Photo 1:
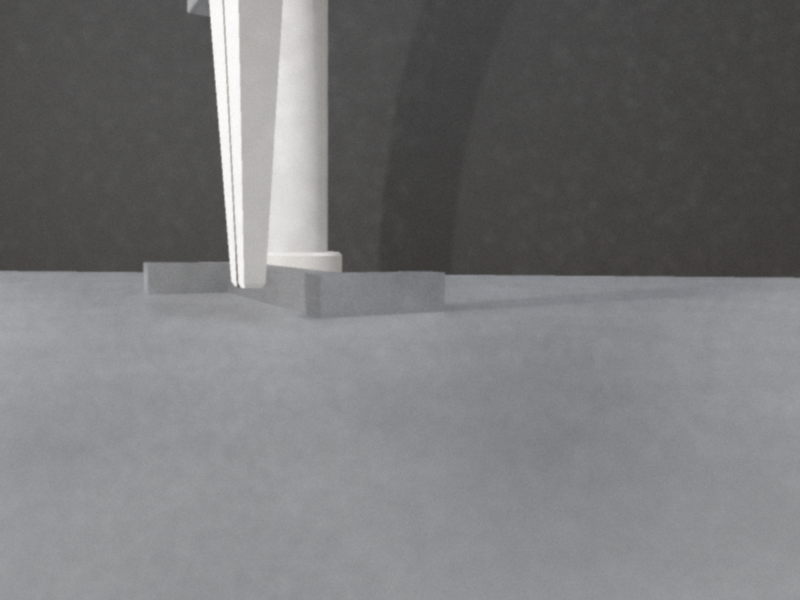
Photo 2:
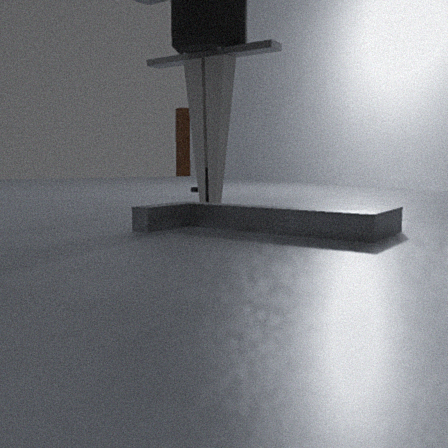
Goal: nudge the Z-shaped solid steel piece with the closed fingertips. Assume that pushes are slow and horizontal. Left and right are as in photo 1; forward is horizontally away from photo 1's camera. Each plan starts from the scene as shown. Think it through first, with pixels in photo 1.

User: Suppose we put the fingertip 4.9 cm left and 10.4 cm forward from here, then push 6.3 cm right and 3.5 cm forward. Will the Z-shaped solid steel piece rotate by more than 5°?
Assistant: Center of mass: (275, 284)
Path: (201, 273) to (324, 271)
Looking along the push, its line passes 3.9 cm left of the center of mass.
Pushing on the left turns it clockwise.
Answer: Yes

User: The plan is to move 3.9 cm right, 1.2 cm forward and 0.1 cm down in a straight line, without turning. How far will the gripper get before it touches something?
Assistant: Path of the gripper's tip: (248, 286) to (350, 288)
Height above the table: 1.3 cm to 1.2 cm
After 2.6 cm, a finger hits the Z-shaped solid steel piece at (315, 274).
Answer: About 2.6 cm

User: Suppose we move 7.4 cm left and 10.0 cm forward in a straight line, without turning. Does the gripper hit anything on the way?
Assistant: Path of the gripper's tip: (248, 286) to (152, 272)
Height above the table: 1.3 cm to 1.4 cm
Nothing is in the way.
Answer: No.

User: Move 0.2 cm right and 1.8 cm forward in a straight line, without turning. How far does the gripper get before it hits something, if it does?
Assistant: Path of the gripper's tip: (248, 286) to (263, 283)
Height above the table: 1.3 cm to 1.3 cm
Nothing is in the way.
Answer: All the way

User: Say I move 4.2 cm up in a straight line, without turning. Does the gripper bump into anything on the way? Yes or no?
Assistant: Path of the gripper's tip: (248, 286) to (247, 177)
Height above the table: 1.3 cm to 5.5 cm
Nothing is in the way.
Answer: No
